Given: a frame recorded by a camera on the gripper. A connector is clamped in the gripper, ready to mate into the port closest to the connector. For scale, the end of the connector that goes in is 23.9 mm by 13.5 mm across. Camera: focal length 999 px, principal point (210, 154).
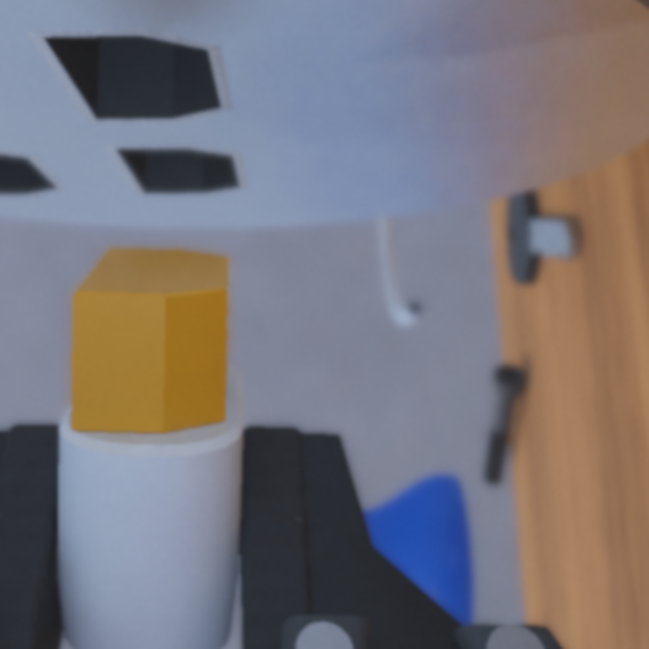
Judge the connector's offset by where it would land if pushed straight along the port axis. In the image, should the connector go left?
Yes
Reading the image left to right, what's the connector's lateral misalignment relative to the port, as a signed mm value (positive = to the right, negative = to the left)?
+2 mm
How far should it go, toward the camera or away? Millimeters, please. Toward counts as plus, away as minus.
+4 mm
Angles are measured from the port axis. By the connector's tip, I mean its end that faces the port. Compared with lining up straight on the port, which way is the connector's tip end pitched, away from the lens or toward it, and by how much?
Toward the lens, 20°
